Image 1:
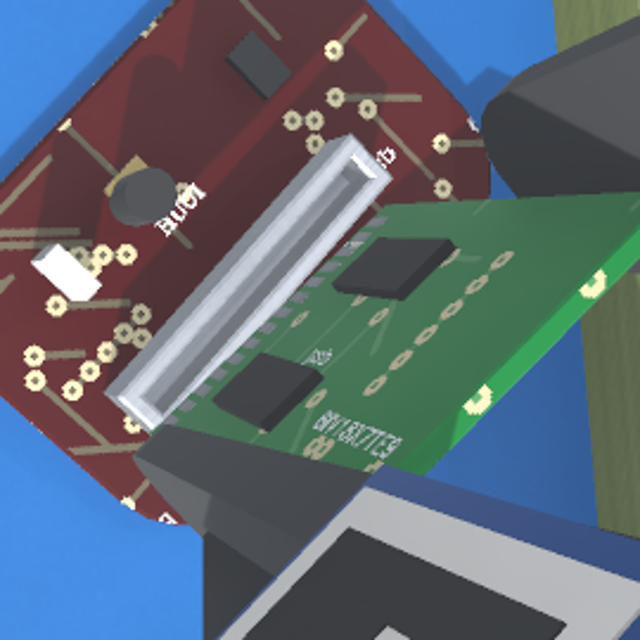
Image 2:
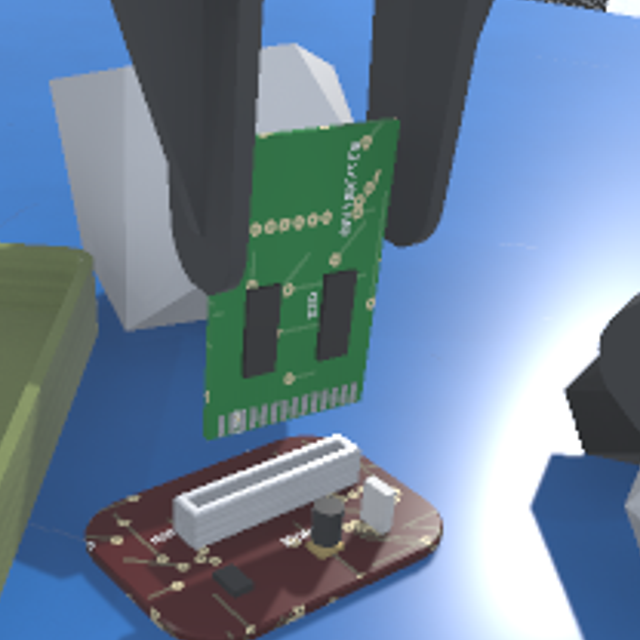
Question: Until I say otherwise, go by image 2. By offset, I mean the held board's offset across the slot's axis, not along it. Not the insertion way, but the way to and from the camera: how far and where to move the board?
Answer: 3.4 mm closer to the camera

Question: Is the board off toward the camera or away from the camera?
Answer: away from the camera

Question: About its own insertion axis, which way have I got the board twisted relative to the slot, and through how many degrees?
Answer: Clockwise, through 4 degrees.

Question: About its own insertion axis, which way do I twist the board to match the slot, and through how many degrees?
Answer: Counterclockwise, through 4 degrees.

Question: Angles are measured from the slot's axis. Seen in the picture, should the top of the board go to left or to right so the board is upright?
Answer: left

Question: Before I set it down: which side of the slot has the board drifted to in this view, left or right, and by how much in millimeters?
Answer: Right, 1.8 millimeters

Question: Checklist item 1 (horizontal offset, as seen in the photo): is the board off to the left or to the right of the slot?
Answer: Right

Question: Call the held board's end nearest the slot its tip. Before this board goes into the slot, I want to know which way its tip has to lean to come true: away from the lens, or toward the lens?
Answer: Away from the lens

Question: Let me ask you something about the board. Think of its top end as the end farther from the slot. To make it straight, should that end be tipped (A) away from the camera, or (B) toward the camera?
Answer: B

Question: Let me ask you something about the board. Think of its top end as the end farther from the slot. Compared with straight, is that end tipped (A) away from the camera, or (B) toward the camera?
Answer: A
